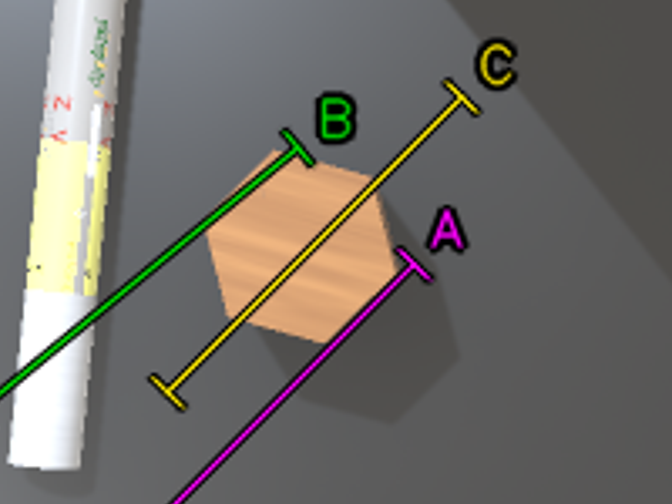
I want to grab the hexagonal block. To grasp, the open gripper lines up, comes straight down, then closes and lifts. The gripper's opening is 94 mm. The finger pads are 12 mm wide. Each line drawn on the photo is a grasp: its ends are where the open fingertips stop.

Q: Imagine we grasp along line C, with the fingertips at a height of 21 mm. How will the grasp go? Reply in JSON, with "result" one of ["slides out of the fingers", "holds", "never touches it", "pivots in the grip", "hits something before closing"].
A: {"result": "holds"}
